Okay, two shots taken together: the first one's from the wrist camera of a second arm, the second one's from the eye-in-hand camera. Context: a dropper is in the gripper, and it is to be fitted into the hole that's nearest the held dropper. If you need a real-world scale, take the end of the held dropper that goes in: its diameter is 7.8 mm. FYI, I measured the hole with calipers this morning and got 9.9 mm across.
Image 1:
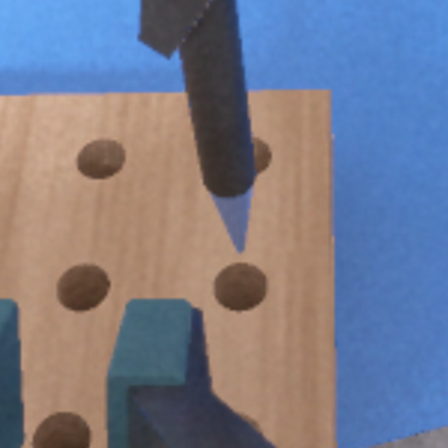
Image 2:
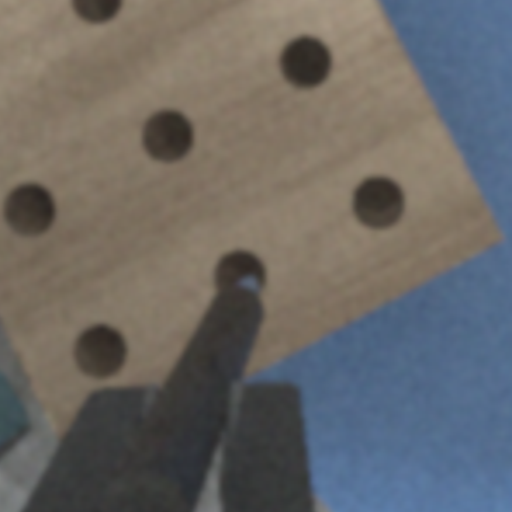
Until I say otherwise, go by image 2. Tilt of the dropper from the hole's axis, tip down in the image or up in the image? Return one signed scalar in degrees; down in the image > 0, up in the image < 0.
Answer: 0

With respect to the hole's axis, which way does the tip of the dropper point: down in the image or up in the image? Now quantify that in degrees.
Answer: 0 degrees

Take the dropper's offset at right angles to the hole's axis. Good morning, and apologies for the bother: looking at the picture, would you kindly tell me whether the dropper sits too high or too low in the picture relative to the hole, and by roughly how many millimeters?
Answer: Too high, by 1.0 mm

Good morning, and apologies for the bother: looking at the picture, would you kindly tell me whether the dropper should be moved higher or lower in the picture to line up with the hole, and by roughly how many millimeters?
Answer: Lower, by 1.0 mm
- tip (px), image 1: (240, 249)
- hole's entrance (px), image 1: (240, 286)
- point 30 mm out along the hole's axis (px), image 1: (225, 193)
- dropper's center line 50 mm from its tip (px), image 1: (212, 62)
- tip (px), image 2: (251, 281)
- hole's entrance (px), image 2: (239, 277)
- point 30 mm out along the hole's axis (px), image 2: (218, 317)
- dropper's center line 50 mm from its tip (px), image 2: (213, 362)
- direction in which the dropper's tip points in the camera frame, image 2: [0.02, 0.06, 1.00]
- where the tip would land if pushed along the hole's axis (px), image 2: (255, 271)
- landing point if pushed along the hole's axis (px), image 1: (243, 272)
